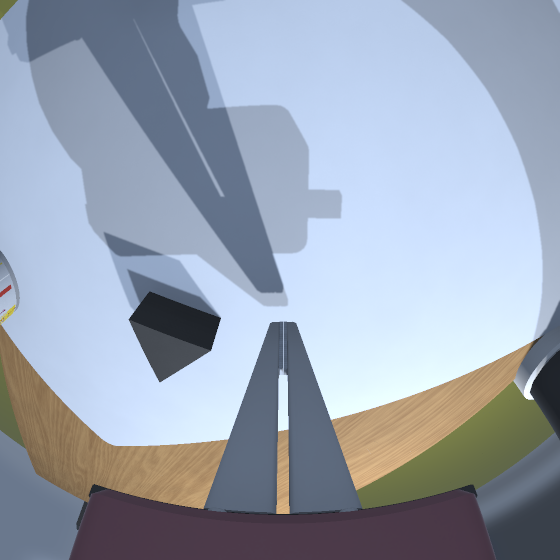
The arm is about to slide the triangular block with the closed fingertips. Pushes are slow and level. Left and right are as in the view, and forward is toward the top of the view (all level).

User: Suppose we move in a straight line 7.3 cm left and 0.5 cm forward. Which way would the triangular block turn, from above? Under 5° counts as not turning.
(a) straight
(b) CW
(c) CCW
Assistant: c
